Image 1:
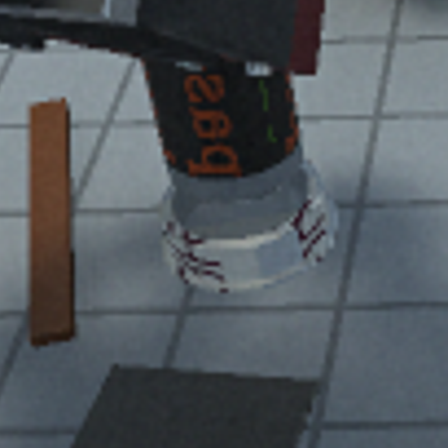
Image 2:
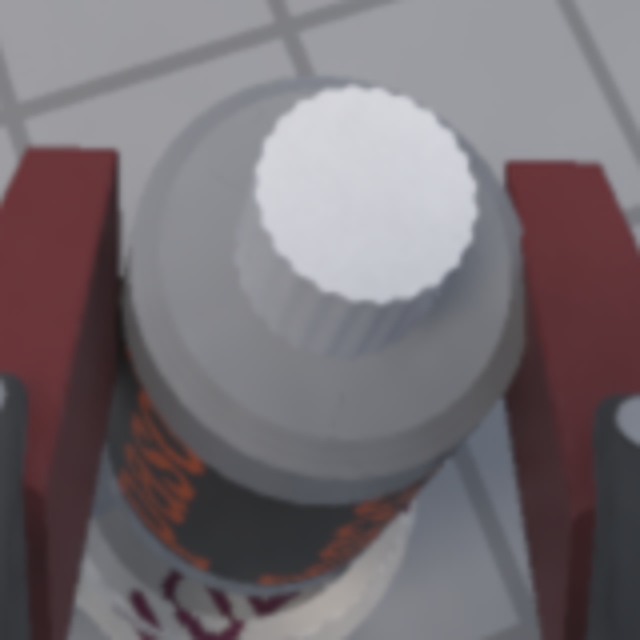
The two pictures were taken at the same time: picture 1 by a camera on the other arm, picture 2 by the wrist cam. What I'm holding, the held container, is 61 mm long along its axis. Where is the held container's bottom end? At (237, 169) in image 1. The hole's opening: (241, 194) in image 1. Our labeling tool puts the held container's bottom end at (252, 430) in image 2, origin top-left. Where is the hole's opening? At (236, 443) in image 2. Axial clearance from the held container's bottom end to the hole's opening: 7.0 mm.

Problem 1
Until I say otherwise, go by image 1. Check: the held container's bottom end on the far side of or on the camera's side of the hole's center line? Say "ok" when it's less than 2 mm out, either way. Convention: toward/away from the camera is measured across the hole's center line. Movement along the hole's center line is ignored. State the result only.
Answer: ok

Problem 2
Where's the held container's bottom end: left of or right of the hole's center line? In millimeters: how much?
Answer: 1 mm right

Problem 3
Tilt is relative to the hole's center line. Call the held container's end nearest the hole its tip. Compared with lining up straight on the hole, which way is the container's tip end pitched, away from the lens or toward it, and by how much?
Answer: Toward the lens, 3°

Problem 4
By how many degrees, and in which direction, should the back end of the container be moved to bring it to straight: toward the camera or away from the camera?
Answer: 3°, toward the camera

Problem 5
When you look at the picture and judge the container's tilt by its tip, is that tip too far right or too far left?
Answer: The tip is too far left.
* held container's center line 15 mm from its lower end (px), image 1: (225, 109)
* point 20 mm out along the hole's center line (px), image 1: (220, 119)
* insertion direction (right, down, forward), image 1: [0.04, 0.72, 0.69]
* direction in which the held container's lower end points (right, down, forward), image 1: [0.01, 0.76, 0.65]
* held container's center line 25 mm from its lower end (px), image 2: (289, 352)
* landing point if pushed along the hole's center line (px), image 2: (244, 442)
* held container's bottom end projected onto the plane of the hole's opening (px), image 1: (244, 195)
